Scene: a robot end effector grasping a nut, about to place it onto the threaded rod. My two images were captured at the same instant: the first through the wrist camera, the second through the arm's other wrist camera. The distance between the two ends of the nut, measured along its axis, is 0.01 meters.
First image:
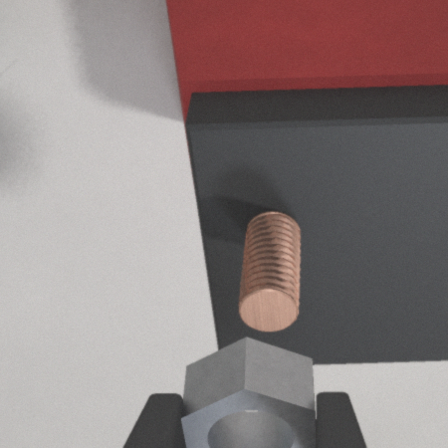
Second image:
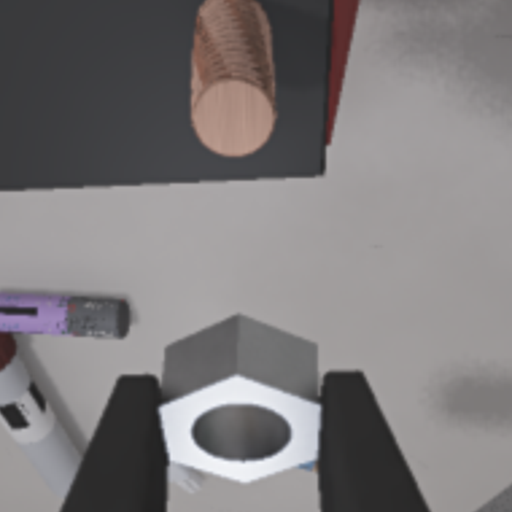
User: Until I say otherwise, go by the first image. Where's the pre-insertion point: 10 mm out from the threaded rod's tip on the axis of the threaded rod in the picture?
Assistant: (266, 350)

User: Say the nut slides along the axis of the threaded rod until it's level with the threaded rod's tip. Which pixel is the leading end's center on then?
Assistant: (262, 250)

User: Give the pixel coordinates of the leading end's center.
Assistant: (252, 385)

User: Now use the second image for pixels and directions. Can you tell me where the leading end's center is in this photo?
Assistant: (242, 372)

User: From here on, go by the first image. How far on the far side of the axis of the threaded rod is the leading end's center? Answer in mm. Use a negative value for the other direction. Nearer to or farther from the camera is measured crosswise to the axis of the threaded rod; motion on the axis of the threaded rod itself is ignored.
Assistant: -15.8

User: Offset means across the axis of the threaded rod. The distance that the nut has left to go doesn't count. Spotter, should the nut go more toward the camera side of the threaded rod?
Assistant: No

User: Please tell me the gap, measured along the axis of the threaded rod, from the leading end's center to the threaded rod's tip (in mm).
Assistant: 32.0

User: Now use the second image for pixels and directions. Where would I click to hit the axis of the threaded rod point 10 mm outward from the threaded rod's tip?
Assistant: (234, 163)

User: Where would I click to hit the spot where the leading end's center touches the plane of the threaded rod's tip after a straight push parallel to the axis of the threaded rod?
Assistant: (239, 216)

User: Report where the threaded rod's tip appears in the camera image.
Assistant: (233, 119)

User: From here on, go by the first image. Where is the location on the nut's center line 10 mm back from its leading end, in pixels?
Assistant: (250, 437)

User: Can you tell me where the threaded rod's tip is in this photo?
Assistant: (268, 311)

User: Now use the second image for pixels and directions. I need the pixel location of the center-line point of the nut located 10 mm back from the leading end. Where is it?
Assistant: (241, 433)

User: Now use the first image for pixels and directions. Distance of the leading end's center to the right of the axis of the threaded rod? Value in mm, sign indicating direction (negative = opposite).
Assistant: -1.9

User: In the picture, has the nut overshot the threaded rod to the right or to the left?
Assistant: It has overshot to the left.

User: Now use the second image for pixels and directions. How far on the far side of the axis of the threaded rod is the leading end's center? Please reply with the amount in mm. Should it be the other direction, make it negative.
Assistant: 15.9

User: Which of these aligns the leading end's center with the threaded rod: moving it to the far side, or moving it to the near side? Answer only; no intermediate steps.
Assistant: Near side
